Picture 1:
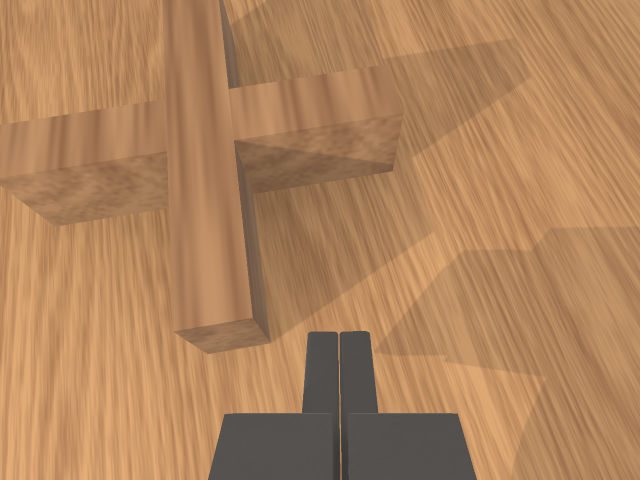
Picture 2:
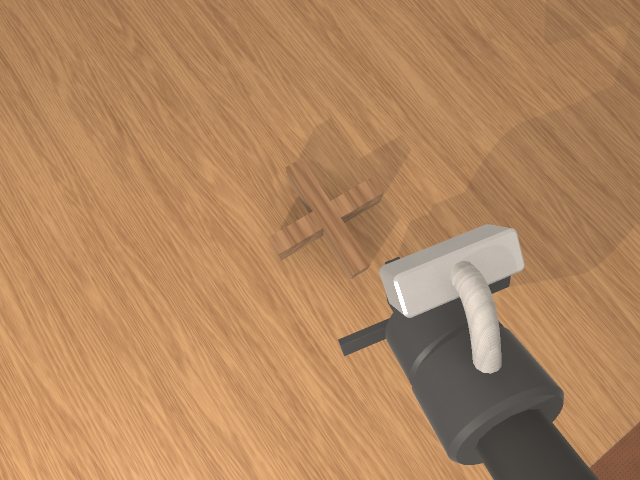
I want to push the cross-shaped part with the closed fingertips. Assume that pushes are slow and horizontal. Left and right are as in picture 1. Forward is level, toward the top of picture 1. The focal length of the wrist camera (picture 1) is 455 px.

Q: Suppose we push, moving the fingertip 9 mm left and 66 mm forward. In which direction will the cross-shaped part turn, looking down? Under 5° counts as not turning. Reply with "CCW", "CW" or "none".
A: CCW
